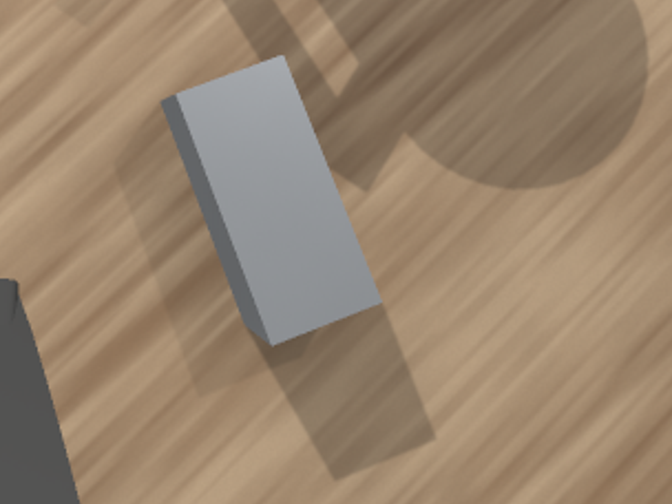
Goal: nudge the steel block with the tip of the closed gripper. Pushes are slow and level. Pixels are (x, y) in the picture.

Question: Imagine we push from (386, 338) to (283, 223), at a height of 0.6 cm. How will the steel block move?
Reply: It slides along with almost no turn.
